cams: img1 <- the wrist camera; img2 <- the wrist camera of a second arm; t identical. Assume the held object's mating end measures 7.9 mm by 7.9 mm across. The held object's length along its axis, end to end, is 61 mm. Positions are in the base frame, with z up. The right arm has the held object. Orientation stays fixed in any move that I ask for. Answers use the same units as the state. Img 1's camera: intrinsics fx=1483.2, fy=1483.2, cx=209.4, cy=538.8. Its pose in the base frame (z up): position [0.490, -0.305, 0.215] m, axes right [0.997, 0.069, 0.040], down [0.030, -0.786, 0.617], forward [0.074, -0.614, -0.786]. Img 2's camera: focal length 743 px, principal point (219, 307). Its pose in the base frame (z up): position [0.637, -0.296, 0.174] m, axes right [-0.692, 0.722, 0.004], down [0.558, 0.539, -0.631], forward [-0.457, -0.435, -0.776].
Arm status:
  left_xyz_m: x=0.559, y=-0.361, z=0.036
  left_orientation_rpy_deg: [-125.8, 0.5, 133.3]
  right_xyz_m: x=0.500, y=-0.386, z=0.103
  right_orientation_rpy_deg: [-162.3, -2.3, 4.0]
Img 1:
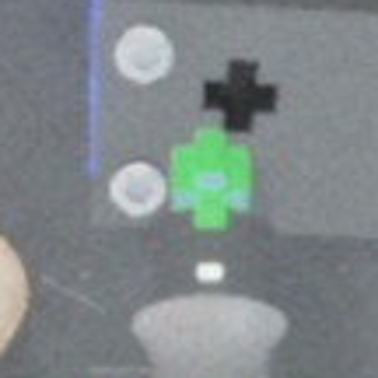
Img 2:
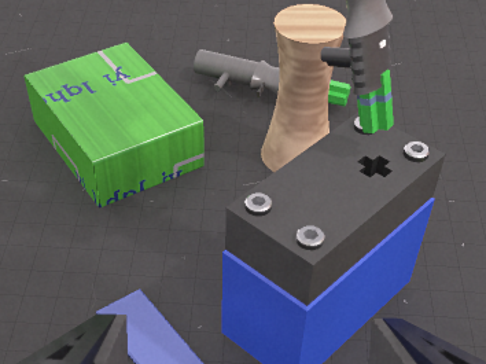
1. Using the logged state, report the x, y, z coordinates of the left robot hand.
x=0.559, y=-0.361, z=0.036
